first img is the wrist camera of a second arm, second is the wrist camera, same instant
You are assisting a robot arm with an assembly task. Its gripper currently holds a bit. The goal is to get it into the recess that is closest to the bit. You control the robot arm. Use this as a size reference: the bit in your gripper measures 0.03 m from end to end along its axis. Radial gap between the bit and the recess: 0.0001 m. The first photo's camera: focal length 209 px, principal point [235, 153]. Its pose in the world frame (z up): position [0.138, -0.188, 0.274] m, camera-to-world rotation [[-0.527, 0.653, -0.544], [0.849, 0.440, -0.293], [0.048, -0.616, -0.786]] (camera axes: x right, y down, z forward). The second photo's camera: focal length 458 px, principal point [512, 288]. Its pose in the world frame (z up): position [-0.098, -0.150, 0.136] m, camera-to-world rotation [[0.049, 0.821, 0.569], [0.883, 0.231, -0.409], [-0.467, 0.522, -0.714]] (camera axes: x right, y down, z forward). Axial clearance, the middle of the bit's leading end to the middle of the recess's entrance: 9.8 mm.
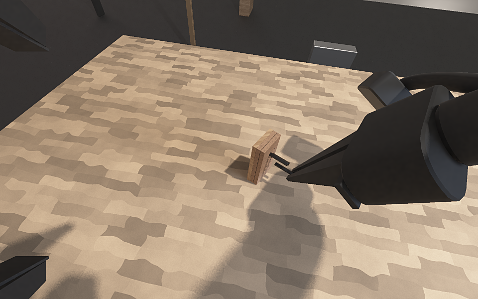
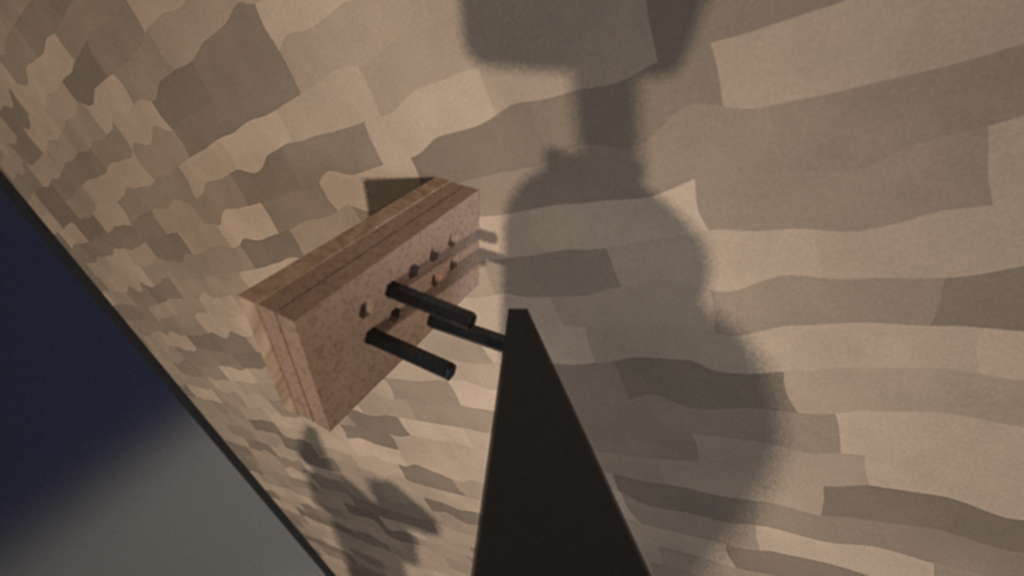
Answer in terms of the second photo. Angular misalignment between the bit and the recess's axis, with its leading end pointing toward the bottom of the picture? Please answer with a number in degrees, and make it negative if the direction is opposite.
+3

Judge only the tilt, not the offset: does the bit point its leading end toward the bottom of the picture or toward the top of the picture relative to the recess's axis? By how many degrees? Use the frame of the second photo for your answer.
Down, 3°

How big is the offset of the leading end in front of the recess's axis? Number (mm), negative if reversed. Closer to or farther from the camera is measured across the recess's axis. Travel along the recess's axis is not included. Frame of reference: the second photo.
-1

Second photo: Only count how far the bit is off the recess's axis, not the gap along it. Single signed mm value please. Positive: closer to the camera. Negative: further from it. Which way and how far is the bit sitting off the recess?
-1

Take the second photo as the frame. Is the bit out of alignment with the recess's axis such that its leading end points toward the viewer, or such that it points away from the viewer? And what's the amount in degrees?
0°
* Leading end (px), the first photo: [275, 163]
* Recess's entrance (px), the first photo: [268, 158]
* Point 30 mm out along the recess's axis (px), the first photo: [289, 171]
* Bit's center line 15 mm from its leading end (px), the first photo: [285, 169]
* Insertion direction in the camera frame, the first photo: [-0.79, -0.50, 0.35]
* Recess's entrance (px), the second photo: [395, 314]
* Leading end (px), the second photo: [430, 319]
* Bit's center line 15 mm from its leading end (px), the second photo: [480, 336]
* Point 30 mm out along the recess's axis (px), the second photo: [491, 355]
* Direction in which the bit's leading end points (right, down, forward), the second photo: [-0.90, -0.26, 0.34]
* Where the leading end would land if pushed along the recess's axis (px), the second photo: [401, 307]
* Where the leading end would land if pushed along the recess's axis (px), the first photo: [268, 159]

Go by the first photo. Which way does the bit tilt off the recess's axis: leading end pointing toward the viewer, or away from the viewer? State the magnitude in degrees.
Toward, 3°

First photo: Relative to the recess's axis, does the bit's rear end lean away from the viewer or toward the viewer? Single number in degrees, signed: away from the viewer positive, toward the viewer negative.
+3
